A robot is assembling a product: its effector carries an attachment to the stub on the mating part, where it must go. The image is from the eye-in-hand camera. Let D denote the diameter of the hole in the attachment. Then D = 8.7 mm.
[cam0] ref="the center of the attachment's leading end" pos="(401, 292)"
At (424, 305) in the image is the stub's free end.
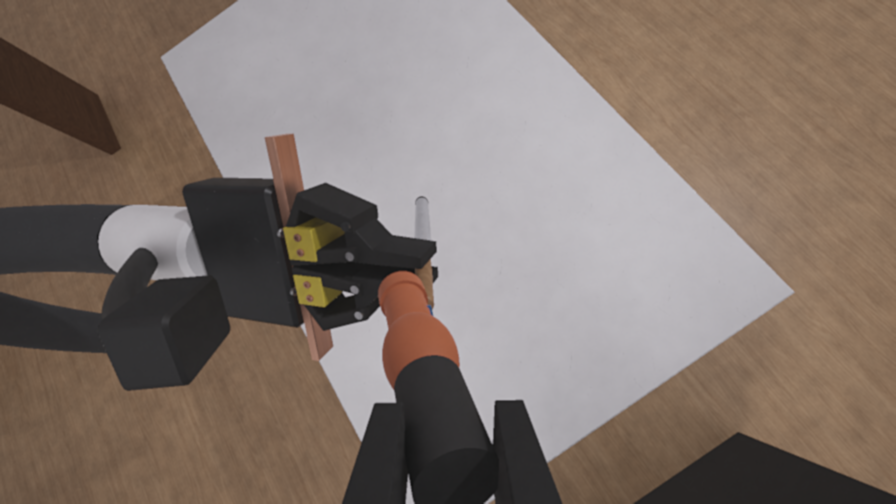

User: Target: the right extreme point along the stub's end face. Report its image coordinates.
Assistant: (432, 305)
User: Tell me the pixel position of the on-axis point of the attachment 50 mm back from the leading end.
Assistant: (425, 373)
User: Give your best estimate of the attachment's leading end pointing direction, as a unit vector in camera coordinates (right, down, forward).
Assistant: [-0.24, -0.35, 0.91]
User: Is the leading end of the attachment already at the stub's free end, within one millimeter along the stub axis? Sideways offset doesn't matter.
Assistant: no
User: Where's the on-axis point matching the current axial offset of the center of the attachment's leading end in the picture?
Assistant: (424, 312)
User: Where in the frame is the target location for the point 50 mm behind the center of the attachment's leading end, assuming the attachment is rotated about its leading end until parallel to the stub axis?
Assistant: (393, 378)
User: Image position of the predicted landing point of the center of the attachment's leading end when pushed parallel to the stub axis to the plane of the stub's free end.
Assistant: (401, 285)
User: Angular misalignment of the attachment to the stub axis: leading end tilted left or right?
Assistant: left
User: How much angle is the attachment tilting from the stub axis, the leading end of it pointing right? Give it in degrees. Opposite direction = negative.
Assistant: -10
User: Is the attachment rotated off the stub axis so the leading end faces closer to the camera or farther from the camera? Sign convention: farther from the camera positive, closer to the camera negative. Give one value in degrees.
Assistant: 1
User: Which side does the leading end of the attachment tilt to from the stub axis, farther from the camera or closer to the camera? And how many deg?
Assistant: farther, 1°
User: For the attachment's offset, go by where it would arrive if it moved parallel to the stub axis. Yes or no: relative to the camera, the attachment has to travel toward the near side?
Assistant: No
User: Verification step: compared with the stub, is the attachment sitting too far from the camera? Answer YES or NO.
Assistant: NO
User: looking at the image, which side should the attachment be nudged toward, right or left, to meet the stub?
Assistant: right
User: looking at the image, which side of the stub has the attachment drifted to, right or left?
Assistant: left
